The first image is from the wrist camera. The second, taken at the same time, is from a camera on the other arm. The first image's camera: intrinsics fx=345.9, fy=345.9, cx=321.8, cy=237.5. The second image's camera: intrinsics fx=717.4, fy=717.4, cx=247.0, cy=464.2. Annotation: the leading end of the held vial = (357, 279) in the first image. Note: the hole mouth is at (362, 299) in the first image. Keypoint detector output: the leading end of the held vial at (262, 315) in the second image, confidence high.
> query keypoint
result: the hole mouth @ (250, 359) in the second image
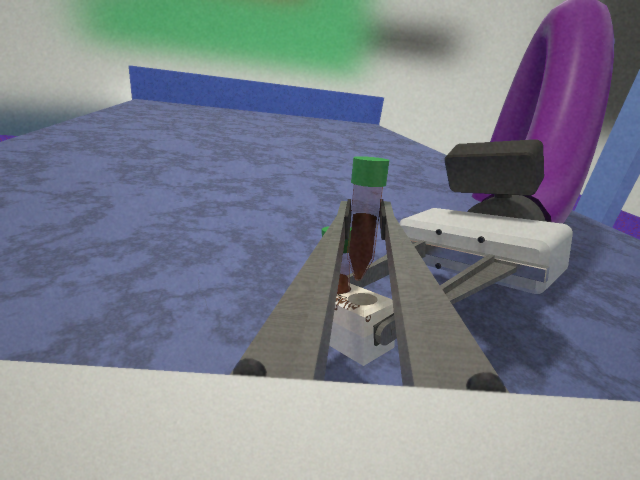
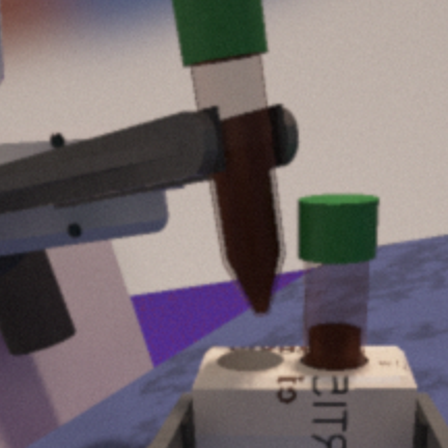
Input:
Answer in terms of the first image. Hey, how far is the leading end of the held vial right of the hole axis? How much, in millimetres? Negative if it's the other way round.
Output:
-2.5
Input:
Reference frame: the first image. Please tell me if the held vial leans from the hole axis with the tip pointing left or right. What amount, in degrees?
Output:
left, 5°
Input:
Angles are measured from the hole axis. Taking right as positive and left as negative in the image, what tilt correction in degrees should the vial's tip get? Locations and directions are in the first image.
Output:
5°
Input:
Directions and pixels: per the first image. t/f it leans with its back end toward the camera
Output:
true
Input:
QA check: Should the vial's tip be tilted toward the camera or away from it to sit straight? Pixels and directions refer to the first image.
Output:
The tip should be tilted 5° toward the camera.
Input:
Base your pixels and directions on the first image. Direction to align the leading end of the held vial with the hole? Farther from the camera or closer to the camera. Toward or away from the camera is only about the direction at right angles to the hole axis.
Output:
closer
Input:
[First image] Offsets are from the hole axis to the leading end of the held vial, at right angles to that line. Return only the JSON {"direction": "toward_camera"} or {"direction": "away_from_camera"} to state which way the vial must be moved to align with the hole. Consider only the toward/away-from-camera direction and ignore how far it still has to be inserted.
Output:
{"direction": "toward_camera"}
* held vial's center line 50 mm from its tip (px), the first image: (368, 183)
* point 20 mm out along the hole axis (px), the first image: (363, 262)
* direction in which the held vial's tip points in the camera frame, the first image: [-0.07, 0.94, 0.33]
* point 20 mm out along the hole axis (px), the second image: (247, 271)
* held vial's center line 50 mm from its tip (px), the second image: (225, 59)
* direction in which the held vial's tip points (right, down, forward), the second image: [0.15, 0.88, 0.44]
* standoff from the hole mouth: 10.2 mm
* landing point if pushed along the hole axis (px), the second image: (263, 359)
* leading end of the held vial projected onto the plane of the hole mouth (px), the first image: (357, 297)
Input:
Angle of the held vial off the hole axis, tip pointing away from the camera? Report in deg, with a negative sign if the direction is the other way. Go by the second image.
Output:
0
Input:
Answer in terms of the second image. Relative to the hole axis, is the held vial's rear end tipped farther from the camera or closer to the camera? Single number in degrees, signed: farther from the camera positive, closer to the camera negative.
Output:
0
